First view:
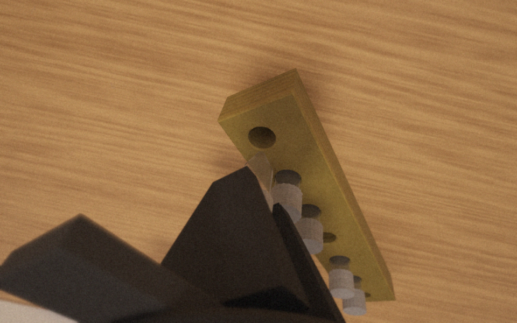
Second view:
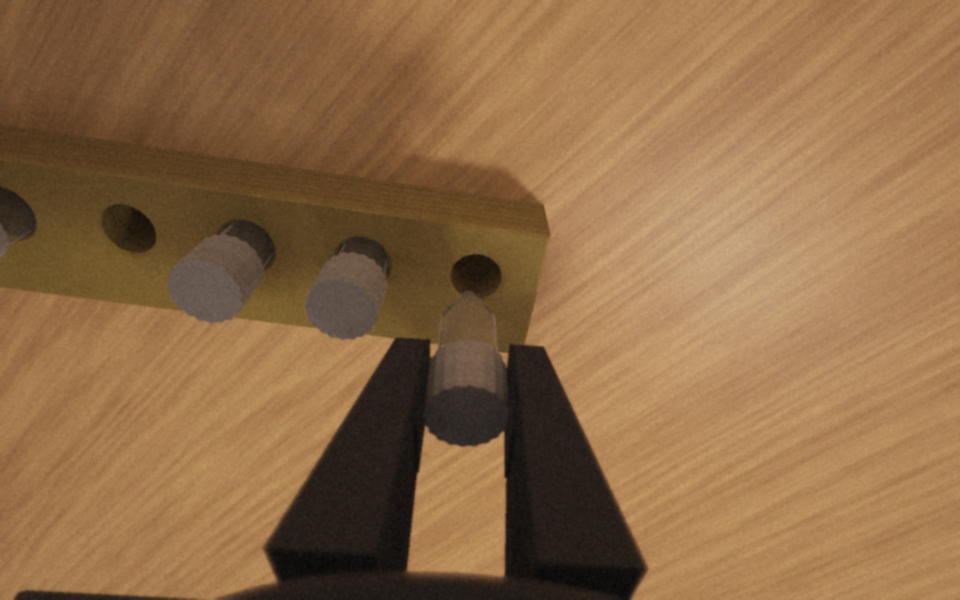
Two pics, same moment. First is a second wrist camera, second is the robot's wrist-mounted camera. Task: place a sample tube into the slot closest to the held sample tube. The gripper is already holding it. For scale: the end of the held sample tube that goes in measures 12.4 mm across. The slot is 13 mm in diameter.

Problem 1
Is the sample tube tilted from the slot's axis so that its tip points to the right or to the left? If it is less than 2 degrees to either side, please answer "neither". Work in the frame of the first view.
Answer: neither
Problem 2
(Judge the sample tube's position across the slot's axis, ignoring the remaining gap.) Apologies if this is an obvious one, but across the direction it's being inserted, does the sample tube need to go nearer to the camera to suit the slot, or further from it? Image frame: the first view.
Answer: nearer
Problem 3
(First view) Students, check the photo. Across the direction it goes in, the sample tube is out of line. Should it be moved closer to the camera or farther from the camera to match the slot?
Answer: Closer
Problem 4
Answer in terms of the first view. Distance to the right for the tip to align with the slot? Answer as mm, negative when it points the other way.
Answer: -1.1
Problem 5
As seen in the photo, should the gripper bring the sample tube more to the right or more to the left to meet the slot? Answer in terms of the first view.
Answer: It should bring it more to the left.
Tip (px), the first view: [261, 153]
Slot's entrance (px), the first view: [261, 139]
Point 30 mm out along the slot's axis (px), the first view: [250, 188]
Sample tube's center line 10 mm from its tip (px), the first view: [258, 169]
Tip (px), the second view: [468, 296]
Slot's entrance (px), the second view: [475, 278]
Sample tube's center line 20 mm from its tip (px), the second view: [467, 349]
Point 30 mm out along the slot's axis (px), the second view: [472, 350]
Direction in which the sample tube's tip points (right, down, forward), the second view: [-0.01, -0.56, 0.83]
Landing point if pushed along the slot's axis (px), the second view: [469, 278]
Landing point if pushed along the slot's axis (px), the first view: [263, 141]
